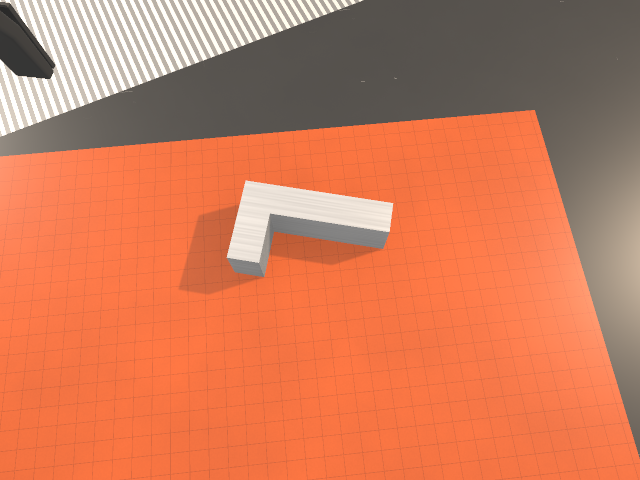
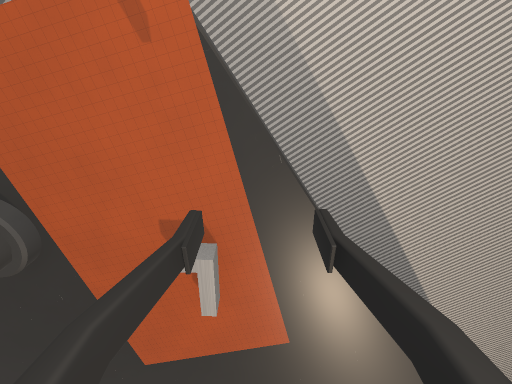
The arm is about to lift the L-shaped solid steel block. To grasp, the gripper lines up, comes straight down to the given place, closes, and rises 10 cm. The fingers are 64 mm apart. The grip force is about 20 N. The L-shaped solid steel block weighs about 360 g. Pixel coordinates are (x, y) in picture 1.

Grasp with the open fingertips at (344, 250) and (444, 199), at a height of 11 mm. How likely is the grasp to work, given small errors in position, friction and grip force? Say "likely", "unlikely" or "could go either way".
unlikely
